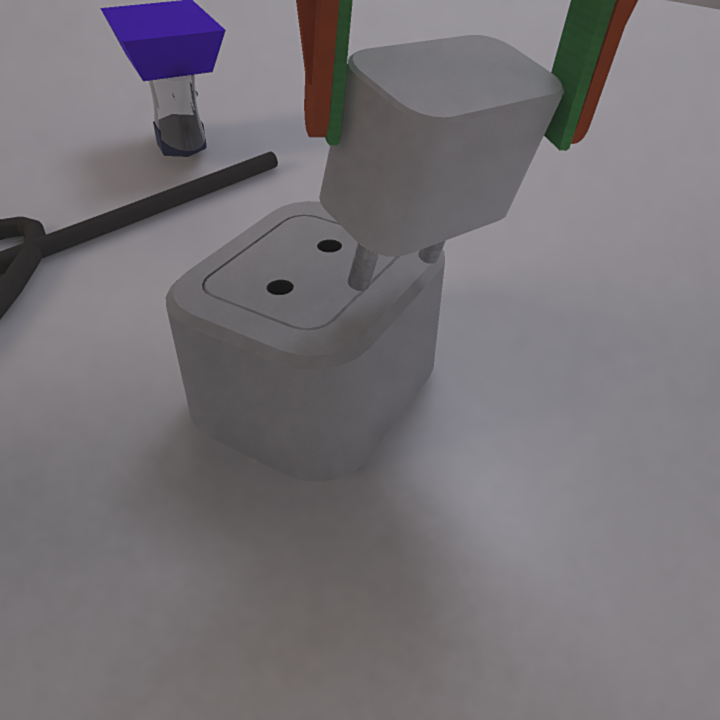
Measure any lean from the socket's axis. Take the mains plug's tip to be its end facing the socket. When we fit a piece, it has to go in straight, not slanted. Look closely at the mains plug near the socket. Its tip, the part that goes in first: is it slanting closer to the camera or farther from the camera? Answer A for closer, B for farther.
B

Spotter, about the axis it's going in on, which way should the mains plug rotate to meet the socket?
Counterclockwise

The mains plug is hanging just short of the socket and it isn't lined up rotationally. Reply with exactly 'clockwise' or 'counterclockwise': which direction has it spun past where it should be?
clockwise

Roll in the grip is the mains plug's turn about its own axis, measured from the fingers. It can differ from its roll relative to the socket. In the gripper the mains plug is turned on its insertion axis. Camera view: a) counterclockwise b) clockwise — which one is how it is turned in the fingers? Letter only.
a

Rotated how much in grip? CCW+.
+28°

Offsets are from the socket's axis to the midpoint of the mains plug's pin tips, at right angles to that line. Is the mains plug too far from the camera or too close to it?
Too close to the camera, by 10 mm.

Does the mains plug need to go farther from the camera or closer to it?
Farther from the camera, by 10 mm.

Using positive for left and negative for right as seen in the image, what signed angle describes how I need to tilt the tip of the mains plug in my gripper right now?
-12°

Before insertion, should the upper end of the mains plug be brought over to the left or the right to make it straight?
left

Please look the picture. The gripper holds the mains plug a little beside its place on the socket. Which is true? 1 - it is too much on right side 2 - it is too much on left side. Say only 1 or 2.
1

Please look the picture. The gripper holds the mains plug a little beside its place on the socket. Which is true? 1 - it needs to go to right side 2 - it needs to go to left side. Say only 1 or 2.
2

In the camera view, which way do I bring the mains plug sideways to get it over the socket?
To the left
